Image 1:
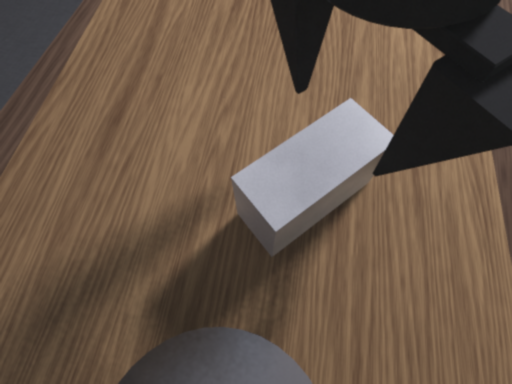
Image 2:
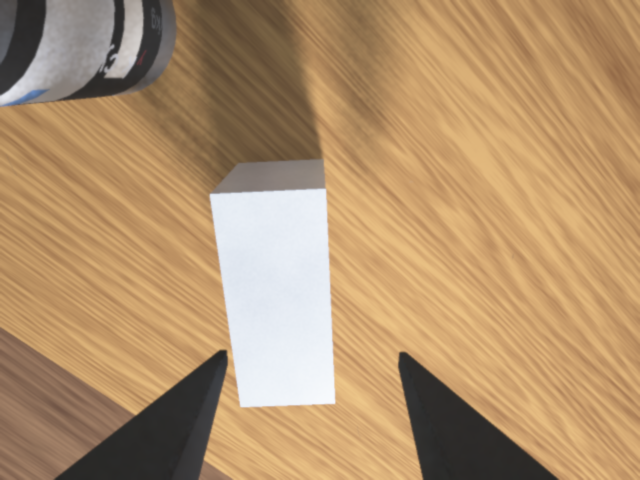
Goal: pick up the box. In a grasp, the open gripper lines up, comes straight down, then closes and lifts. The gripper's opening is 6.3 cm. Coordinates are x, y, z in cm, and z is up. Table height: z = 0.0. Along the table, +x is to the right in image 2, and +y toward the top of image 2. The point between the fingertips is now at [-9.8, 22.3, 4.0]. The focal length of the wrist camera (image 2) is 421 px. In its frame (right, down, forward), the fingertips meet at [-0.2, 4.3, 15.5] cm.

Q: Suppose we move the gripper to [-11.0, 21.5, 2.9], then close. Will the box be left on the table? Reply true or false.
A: false

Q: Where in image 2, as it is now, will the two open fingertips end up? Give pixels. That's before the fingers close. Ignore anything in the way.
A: [204, 356] and [362, 358]
